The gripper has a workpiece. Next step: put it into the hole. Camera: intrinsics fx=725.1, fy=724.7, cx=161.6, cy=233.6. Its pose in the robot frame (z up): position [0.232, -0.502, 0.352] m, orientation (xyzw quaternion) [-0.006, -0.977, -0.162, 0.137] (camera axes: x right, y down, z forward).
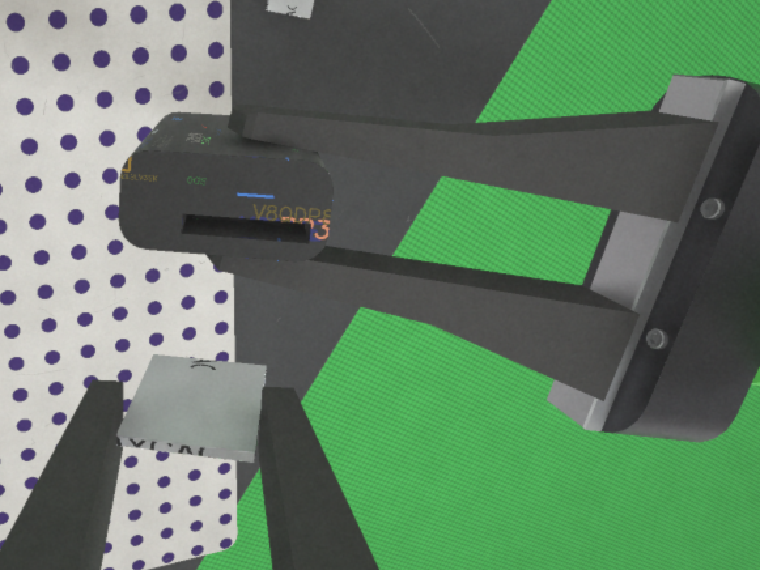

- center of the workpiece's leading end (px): (209, 363)
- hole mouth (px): (245, 228)
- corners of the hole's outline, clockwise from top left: (182, 213), (311, 223), (309, 243), (181, 233)
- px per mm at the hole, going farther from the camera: 4.7
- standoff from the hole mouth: 3.5 mm
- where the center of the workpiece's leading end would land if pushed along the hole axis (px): (209, 356)
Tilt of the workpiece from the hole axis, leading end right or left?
right
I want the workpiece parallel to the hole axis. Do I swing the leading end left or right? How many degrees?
5° left
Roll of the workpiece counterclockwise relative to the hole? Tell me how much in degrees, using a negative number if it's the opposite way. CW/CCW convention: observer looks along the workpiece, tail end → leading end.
2
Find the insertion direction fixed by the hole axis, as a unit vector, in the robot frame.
[-0.38, 0.03, -0.93]
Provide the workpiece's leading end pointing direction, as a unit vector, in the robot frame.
[-0.45, 0.02, -0.89]
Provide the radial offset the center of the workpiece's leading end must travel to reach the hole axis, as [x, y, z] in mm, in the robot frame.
[-5.6, -29.2, 1.3]
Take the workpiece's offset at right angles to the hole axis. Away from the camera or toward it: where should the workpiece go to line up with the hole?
Toward it
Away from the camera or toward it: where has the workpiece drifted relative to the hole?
Away from it
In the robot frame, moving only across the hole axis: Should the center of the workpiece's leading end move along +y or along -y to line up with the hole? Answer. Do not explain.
-y
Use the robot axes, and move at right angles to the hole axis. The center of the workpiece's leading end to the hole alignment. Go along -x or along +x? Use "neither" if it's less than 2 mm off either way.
-x
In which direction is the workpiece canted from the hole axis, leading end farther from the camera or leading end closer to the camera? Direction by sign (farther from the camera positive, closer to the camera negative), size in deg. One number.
-1
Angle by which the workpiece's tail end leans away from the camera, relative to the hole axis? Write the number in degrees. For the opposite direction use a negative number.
1
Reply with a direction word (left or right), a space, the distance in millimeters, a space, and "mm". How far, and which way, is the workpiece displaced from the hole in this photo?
left 5.5 mm
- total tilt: 5°
